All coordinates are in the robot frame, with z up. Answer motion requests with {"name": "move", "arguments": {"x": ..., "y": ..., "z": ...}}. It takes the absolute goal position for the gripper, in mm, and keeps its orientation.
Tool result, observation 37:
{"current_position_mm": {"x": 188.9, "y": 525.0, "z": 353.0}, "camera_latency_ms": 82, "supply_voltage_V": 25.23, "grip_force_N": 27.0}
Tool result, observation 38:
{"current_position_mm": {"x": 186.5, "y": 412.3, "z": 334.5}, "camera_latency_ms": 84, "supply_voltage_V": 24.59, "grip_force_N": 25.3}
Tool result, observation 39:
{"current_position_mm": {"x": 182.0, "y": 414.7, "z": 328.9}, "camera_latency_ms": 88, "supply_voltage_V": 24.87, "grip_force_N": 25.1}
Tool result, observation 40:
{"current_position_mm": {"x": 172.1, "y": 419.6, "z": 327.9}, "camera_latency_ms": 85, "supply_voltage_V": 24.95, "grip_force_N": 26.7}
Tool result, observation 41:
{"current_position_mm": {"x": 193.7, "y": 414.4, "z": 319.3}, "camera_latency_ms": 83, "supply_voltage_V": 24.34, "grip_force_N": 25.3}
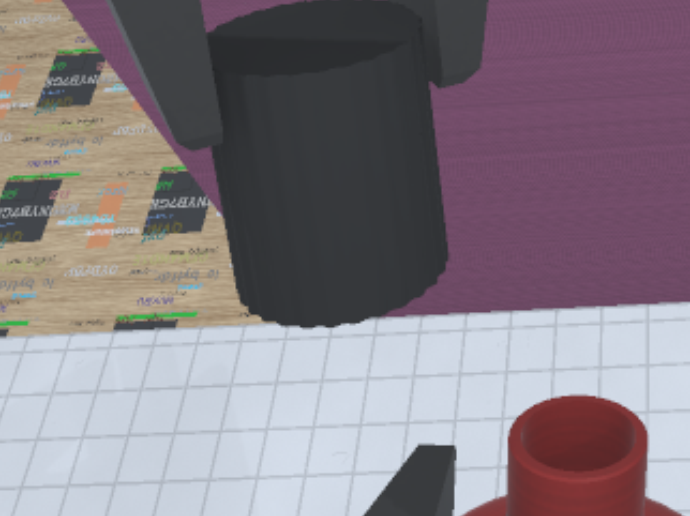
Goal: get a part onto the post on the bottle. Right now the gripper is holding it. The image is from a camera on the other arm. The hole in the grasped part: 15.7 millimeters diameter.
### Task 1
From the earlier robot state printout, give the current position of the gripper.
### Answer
{"x": 193.7, "y": 414.4, "z": 319.3}
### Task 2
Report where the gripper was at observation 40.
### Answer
{"x": 172.1, "y": 419.6, "z": 327.9}
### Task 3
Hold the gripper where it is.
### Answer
{"name": "move", "arguments": {"x": 193.7, "y": 414.4, "z": 319.3}}
